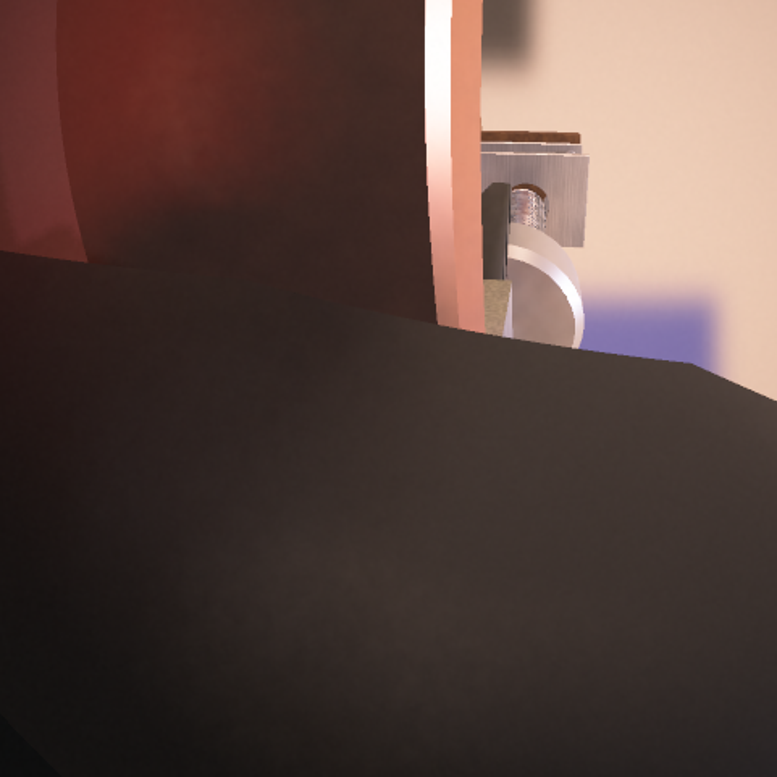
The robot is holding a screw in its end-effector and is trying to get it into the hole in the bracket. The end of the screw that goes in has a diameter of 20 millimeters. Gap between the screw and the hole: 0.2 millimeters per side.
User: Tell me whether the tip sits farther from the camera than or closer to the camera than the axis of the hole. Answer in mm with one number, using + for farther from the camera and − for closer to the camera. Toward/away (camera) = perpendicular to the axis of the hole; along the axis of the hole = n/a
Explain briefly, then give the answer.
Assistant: Tip at (521, 211), hole at (525, 206)
Gap along the axis ≈ 10.2 mm
Pushed straight in, it lands at (522, 204)
Its miss has a component of 1.9 px closer to the camera
Scale that way ≈ 2.23 px/mm
Offset = 1.9 / 2.23 = 0.9 mm
Final answer: -0.9

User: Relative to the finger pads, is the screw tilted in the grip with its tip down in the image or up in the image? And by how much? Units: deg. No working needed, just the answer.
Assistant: down, 2°

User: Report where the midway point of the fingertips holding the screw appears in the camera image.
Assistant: (501, 284)

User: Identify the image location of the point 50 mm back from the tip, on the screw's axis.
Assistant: (512, 256)

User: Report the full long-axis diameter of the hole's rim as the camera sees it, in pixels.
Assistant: 47 px

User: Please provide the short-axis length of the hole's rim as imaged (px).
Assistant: 45 px

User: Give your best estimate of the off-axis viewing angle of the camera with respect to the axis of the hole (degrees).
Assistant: 17°

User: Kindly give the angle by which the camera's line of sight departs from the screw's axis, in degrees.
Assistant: 16°

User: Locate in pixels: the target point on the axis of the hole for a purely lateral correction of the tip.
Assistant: (525, 213)

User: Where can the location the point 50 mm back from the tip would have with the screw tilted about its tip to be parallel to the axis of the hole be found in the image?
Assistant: (517, 260)
